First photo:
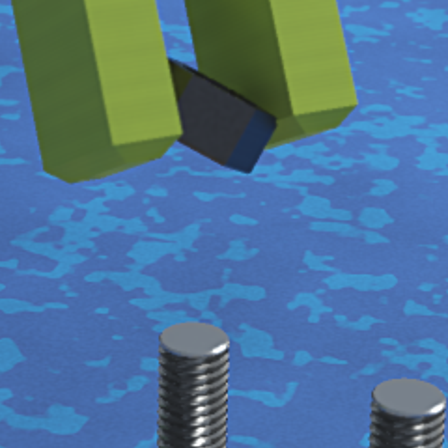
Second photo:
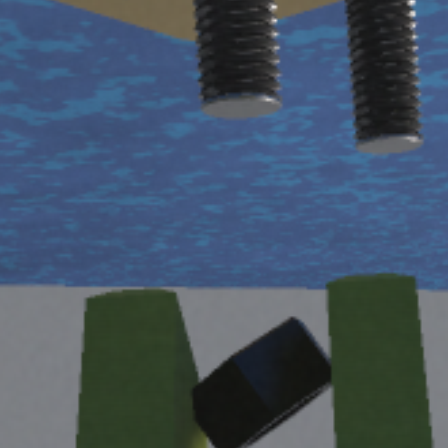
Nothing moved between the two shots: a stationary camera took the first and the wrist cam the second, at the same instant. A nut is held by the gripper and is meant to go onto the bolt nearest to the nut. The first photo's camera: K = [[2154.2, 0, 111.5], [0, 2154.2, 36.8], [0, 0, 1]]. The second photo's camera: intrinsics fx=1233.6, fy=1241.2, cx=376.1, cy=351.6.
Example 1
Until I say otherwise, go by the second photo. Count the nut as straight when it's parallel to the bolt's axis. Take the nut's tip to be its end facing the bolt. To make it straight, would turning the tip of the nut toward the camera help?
Yes

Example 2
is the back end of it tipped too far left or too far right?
right

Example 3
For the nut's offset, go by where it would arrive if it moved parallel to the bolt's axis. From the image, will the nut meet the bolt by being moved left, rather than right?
No
